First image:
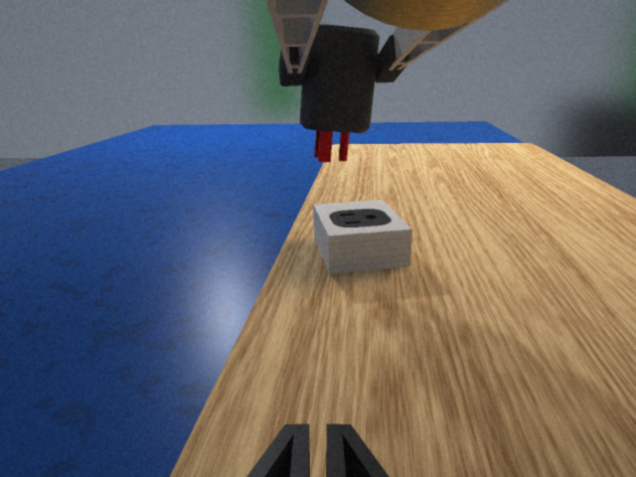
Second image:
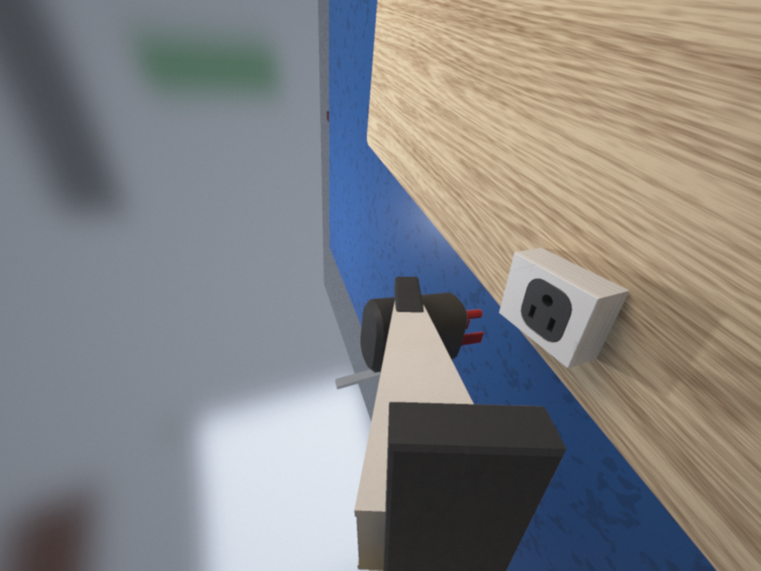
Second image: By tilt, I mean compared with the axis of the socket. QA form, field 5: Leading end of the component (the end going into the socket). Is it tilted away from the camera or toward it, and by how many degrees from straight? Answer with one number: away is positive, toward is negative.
3°
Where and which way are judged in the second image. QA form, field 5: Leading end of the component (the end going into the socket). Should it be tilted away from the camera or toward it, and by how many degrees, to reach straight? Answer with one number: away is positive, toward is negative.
-3°
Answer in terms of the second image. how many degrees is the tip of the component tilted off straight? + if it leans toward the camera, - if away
-3°
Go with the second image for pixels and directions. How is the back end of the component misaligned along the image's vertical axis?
Tilted up
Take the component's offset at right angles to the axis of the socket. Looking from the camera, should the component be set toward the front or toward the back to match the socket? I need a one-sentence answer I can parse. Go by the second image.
It should be set toward the front.
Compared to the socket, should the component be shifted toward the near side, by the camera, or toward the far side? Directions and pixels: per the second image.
Toward the near side, 19.2 mm.
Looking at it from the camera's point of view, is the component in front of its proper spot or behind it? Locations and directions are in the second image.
behind
